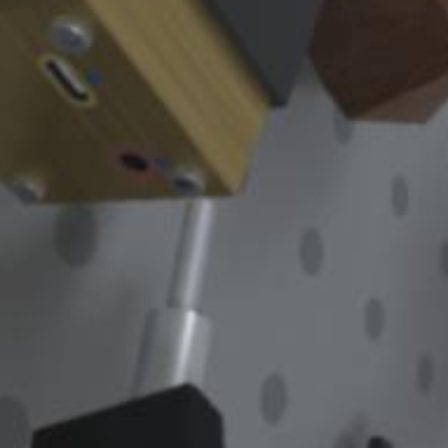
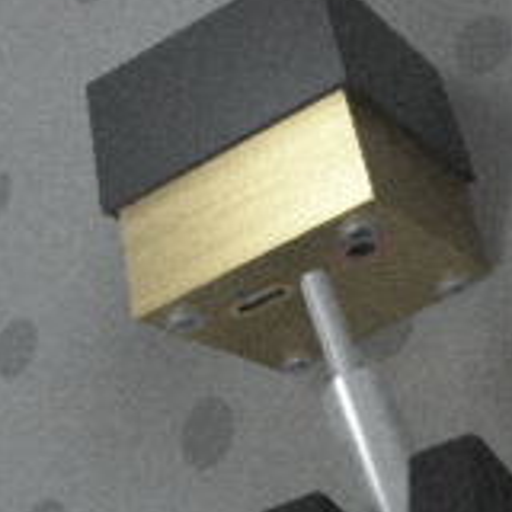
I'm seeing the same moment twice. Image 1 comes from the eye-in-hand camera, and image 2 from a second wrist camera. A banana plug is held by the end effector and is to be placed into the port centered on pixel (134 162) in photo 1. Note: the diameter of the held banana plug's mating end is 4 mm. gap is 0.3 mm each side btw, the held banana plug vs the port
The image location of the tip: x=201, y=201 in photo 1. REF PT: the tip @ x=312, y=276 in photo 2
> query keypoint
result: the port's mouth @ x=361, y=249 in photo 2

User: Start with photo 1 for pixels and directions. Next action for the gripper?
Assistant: Tilt the banana plug's tail end 10° left and 3° towards the camera, pivoting on its tip. Shift the banana plug 11 mm left and 12 mm away from the camera. Then push it straight in.
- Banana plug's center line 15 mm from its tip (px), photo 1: x=183, y=300
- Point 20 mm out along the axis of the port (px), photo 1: x=86, y=271
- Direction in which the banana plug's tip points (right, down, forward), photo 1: [0.17, -0.79, 0.59]
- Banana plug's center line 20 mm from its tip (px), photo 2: x=359, y=401
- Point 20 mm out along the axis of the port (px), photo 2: x=394, y=372
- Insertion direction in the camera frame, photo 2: [-0.28, -0.77, 0.57]
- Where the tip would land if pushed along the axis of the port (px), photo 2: x=299, y=221
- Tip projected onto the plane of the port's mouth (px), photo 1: x=221, y=151
